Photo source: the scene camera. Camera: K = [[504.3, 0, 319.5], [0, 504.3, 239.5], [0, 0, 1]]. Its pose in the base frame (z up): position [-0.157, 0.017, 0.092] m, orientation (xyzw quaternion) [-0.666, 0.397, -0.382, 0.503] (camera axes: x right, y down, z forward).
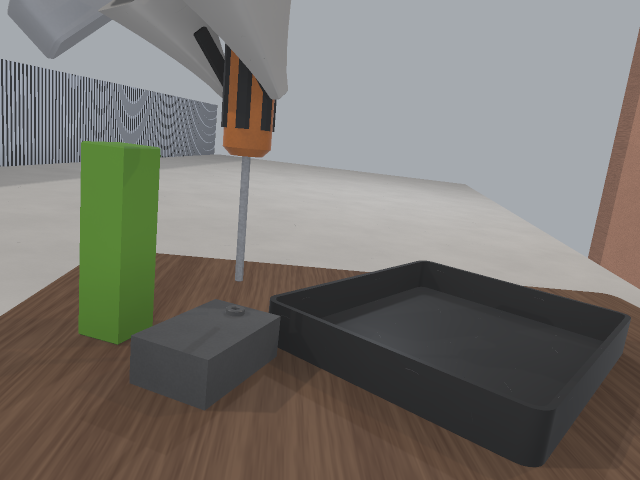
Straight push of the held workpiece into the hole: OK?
Not yet. Roll the held workpiece 20.6° counterclockwise, as seen from its top. Then guide it straight in.
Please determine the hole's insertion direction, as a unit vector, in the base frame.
[0.00, 0.00, -1.00]
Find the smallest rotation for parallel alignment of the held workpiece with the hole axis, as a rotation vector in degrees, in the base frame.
[1, 0, 0]
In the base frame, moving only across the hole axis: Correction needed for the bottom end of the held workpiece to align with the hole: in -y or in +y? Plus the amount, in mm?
+y, 0.2 mm
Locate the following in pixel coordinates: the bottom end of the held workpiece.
[238, 280]
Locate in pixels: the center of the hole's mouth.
[235, 307]
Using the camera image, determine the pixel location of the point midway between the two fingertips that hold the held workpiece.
[253, 95]
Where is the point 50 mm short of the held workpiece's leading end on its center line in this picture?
[246, 155]
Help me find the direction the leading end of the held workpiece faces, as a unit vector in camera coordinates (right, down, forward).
[-0.09, 0.98, 0.19]
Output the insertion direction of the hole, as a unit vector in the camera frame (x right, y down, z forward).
[-0.11, 0.97, 0.20]
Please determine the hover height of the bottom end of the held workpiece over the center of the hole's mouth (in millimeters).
11.6 mm
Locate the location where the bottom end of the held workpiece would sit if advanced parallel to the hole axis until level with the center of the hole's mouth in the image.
[236, 307]
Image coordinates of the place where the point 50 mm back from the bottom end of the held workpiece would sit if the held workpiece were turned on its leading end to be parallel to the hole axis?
[248, 155]
